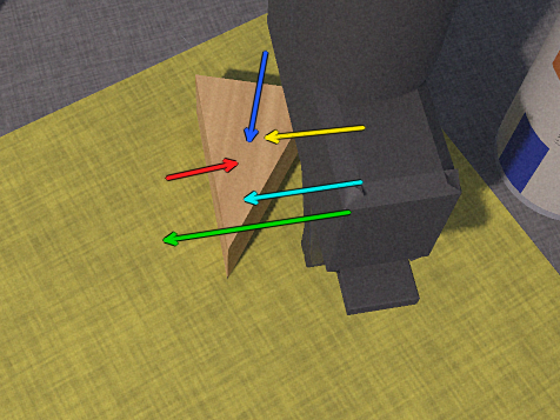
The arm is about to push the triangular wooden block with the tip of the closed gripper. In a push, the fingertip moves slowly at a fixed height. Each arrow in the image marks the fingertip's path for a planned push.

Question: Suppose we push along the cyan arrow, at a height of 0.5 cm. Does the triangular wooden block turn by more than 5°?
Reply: Yes.
